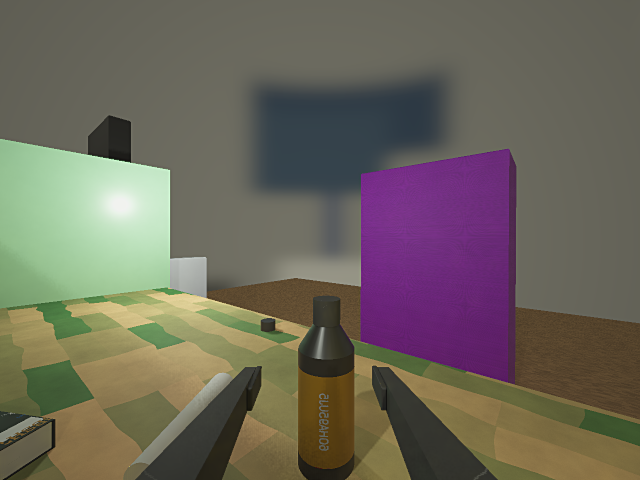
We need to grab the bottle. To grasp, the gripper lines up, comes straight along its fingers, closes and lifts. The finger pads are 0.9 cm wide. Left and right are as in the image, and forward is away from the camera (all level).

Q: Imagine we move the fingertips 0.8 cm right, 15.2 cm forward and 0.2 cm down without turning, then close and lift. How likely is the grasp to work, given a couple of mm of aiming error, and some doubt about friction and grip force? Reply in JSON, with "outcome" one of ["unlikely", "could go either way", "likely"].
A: {"outcome": "could go either way"}

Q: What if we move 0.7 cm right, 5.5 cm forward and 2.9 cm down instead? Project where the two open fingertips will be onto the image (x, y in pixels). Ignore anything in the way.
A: [290, 377] and [366, 377]

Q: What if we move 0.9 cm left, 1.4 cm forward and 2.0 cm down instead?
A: [249, 401] and [348, 401]

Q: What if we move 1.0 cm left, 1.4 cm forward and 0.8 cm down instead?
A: [247, 378] and [346, 378]

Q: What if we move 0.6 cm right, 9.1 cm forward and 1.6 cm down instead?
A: [294, 337] and [357, 337]

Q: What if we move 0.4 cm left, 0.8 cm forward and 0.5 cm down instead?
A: [256, 376] and [359, 376]

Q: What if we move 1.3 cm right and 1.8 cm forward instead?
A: [295, 357] and [391, 357]

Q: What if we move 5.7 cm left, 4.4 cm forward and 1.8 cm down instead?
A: [183, 368] and [263, 368]

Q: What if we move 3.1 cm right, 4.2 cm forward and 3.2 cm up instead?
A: [329, 286] and [411, 286]
